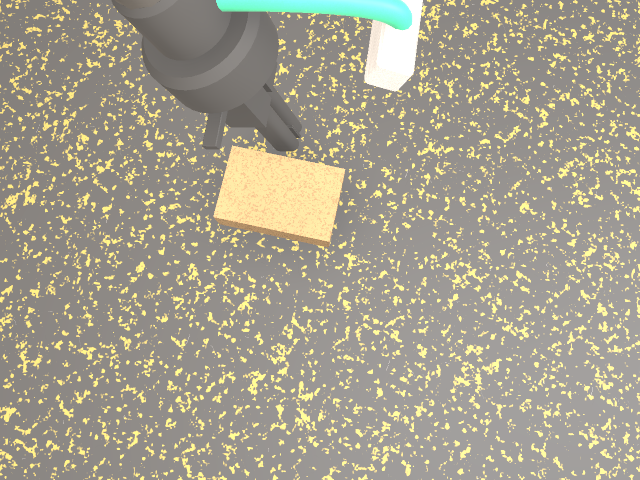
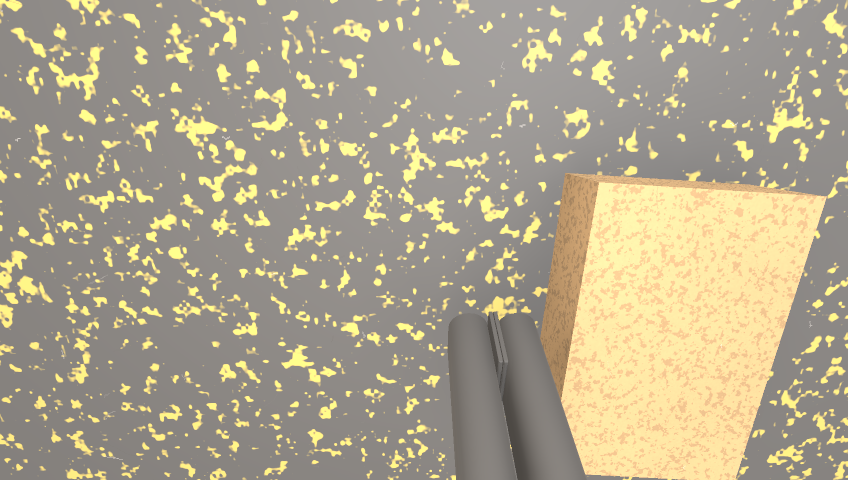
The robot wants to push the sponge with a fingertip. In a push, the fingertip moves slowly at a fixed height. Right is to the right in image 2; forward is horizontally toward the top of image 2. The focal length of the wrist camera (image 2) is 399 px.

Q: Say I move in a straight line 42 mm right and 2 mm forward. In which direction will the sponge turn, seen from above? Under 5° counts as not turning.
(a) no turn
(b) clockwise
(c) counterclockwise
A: a

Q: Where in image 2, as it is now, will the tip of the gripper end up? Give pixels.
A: [619, 330]
